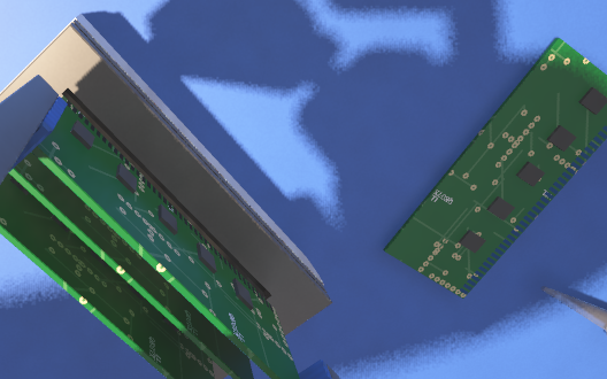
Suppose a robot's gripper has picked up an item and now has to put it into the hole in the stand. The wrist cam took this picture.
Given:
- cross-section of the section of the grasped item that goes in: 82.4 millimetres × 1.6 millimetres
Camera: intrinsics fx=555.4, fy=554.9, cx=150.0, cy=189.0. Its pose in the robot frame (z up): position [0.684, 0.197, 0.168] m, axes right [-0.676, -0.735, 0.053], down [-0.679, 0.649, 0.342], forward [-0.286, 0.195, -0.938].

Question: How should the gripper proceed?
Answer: It's lined up and straight, so guide it straight in.
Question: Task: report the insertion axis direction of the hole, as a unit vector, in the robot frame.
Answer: [0.00, -0.07, -1.00]
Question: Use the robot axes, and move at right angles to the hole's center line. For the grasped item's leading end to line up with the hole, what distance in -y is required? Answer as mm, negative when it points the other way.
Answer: 0.0
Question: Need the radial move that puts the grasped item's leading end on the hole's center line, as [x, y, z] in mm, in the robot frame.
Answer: [-0.1, 0.0, 0.0]
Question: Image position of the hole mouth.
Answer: (174, 202)
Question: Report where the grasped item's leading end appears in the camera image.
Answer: (175, 212)
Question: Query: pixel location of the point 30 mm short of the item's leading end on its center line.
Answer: (181, 272)
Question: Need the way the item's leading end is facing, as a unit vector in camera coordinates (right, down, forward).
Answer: [0.00, -0.39, 0.92]
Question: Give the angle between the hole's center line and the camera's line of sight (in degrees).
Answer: 24°
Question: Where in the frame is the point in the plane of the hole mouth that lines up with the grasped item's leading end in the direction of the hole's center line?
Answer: (174, 202)
